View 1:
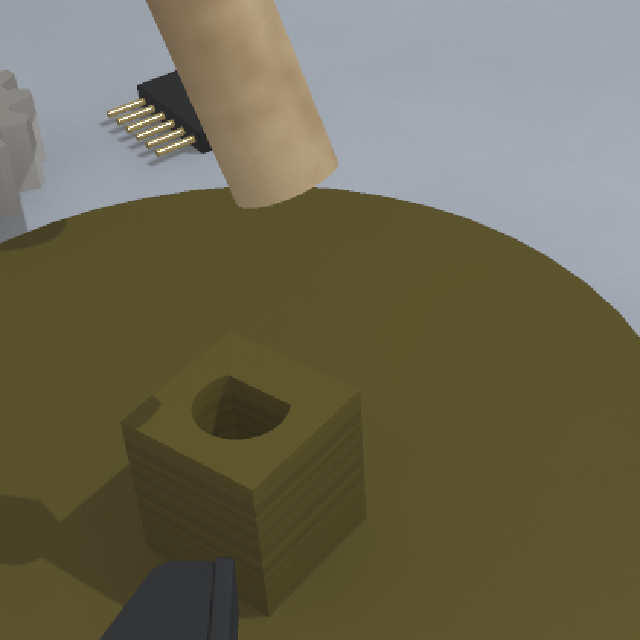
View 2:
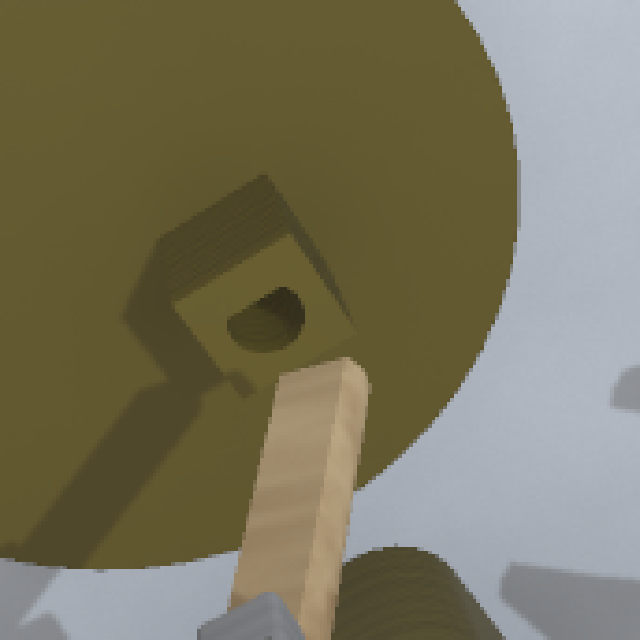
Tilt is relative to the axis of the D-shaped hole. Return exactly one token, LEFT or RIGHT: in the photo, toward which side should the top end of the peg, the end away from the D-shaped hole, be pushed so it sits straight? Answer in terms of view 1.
RIGHT
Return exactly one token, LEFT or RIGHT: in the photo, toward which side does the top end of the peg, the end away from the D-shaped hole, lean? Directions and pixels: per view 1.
LEFT
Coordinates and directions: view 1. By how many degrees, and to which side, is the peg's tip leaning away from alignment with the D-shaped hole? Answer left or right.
16.9 degrees, right
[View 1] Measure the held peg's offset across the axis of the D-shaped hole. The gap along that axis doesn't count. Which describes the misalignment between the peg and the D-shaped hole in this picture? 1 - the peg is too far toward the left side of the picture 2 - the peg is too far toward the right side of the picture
2
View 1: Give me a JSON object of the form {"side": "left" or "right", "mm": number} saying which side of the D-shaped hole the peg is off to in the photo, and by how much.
{"side": "right", "mm": 7.1}
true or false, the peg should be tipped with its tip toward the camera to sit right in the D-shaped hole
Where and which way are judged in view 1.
false
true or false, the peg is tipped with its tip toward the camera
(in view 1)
true
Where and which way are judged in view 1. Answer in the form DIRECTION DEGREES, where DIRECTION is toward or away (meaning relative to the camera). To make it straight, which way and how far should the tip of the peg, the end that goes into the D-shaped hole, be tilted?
away 14.7
